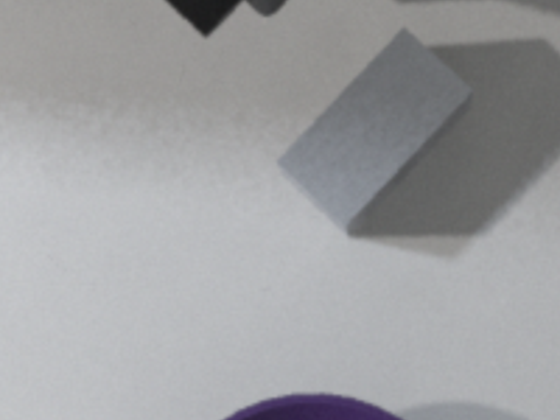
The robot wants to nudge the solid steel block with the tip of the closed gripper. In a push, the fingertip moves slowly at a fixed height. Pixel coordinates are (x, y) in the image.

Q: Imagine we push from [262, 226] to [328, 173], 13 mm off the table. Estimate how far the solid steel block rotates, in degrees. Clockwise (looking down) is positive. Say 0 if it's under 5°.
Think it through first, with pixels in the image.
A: In the image, it goes mostly right.
The center of mass is at [375, 134].
The push's line passes through the center of mass.
Pushing right, through the center of mass, slides it with almost no turn.
Answer: 0
